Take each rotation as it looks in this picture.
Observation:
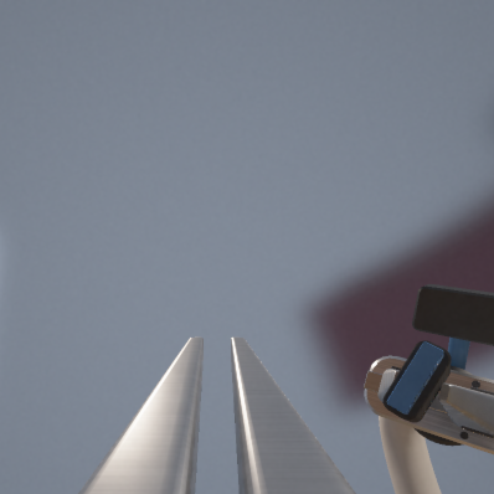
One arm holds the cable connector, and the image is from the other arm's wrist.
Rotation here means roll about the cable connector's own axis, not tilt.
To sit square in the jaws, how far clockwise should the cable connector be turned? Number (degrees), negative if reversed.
-16
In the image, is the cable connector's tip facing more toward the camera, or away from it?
Toward
